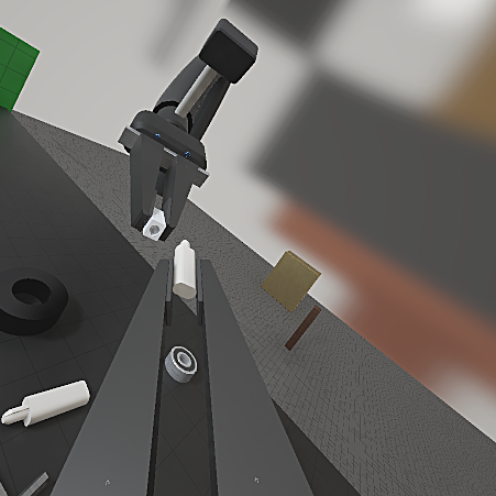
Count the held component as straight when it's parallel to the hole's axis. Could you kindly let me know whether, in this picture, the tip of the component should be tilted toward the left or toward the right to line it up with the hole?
The tip should be tilted toward the left.

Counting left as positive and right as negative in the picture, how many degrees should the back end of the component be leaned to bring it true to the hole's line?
-10°

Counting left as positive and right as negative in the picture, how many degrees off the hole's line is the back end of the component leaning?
10°

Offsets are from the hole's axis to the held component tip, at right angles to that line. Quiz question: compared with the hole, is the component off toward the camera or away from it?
Away from it

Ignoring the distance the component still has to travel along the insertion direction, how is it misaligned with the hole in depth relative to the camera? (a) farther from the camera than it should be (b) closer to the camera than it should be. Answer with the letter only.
a

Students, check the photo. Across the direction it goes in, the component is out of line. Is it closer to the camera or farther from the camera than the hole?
Farther

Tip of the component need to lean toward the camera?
No

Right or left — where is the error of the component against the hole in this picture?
Right

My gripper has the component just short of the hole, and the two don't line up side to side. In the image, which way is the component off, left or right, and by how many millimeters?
Right, 17 mm
